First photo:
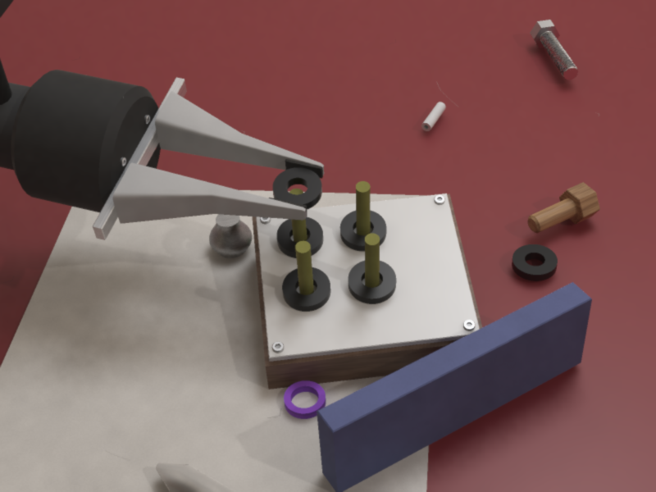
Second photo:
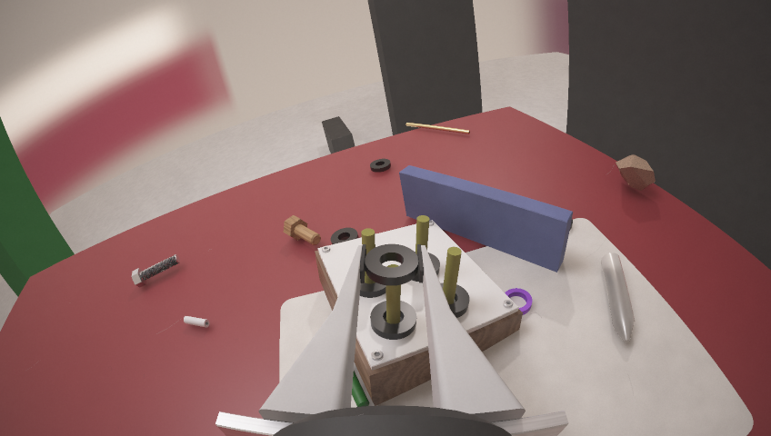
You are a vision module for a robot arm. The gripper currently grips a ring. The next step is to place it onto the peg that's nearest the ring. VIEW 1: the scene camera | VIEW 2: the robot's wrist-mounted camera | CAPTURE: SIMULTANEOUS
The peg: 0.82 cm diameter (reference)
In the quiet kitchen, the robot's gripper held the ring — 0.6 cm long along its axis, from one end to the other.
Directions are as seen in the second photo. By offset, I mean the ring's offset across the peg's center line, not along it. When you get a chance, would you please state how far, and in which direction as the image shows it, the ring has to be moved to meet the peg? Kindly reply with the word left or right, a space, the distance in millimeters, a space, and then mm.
right 0.9 mm
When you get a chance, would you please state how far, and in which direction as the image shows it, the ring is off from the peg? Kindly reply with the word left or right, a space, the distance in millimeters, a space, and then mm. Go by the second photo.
left 0.9 mm
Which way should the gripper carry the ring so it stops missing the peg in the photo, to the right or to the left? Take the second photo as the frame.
It should carry it to the right.
